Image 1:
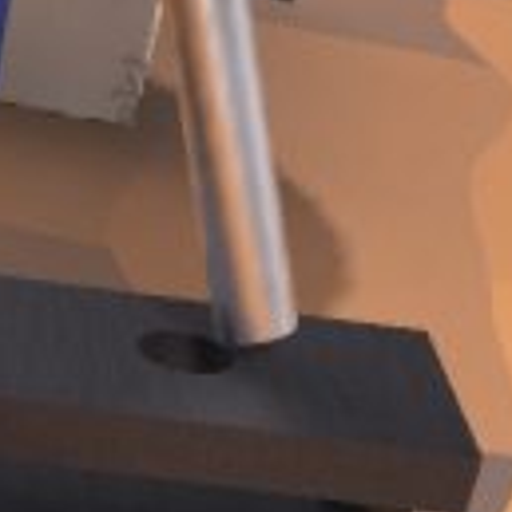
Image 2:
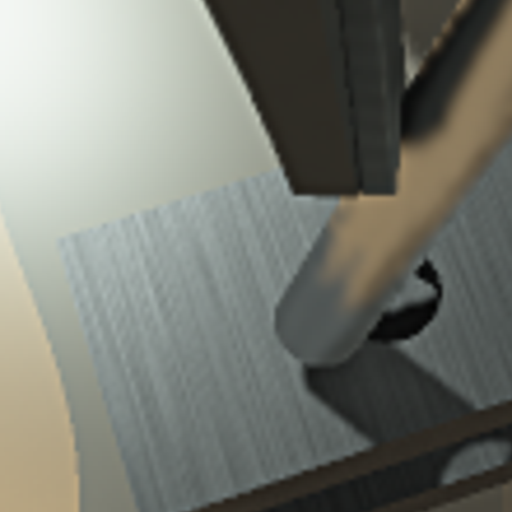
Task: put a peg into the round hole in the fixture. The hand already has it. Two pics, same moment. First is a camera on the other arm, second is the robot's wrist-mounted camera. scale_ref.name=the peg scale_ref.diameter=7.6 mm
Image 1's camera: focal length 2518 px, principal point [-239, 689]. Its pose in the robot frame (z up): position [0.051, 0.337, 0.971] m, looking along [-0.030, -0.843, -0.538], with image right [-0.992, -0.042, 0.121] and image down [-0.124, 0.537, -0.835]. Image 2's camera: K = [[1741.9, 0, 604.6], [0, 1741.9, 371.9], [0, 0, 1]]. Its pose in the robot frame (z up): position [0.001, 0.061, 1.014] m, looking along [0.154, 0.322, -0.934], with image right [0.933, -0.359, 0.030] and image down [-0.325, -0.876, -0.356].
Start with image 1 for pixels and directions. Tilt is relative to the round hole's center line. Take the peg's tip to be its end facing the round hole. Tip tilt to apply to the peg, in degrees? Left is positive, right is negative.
+21.2°
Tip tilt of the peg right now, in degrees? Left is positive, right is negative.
-21.2°
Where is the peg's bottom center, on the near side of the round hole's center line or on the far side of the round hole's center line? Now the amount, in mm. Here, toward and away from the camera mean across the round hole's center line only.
3.0 mm to the far side
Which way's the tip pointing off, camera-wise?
Toward the camera.
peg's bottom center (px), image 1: [257, 329]
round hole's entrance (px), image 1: [185, 352]
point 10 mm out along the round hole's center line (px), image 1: [208, 252]
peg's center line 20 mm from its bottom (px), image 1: [225, 120]
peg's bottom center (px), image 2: [318, 324]
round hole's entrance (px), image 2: [387, 293]
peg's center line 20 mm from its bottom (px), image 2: [387, 222]
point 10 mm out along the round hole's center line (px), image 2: [377, 243]
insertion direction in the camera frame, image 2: [-0.03, 0.36, 0.93]
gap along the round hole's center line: 2.5 mm
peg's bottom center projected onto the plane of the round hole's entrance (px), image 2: [322, 335]
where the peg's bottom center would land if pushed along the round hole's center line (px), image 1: [251, 353]
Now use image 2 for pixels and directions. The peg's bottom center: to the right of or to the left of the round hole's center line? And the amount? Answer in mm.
6.2 mm left
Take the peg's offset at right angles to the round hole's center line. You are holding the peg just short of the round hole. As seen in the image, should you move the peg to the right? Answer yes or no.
Yes
